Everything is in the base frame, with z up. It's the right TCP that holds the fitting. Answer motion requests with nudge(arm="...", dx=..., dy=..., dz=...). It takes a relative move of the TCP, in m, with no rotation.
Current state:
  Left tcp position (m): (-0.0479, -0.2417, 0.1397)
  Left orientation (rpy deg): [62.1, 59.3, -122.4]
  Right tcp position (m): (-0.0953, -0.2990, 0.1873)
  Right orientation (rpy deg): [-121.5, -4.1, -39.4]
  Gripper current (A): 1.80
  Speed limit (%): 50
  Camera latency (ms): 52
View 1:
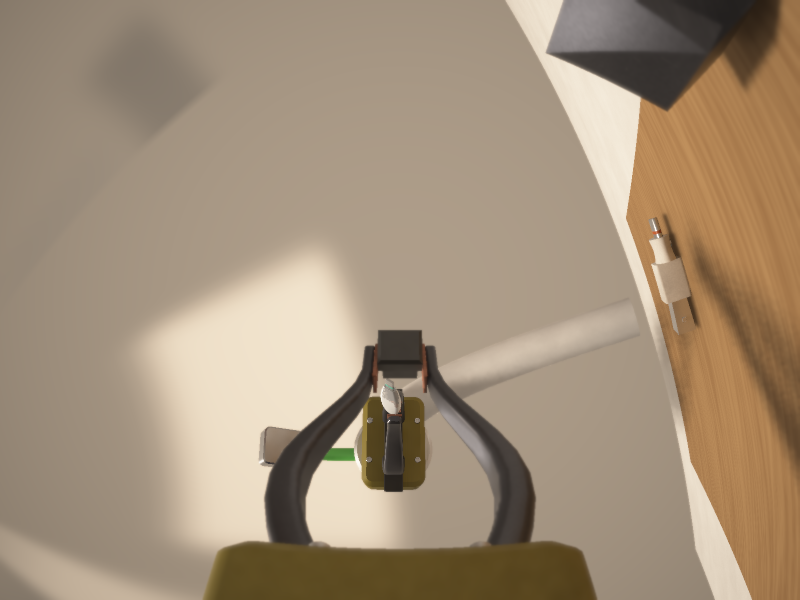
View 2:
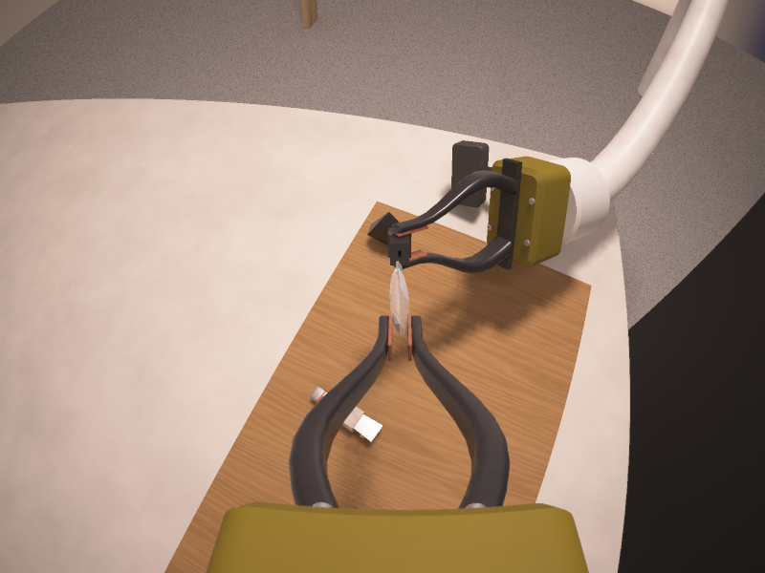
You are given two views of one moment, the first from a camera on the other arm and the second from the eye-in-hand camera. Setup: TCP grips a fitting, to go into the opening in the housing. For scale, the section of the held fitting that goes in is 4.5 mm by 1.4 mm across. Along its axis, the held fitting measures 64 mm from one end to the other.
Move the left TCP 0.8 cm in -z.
nudge(arm="left", dx=0.0000, dy=0.0000, dz=-0.0080)
